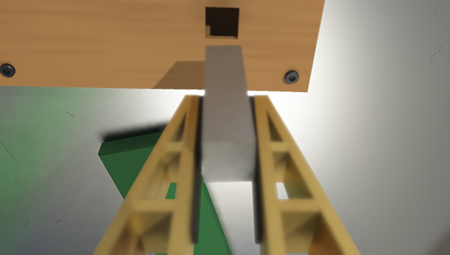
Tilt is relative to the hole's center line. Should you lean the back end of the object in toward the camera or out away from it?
away

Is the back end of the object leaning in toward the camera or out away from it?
toward

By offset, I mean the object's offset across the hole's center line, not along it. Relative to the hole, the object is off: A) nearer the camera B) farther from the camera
B
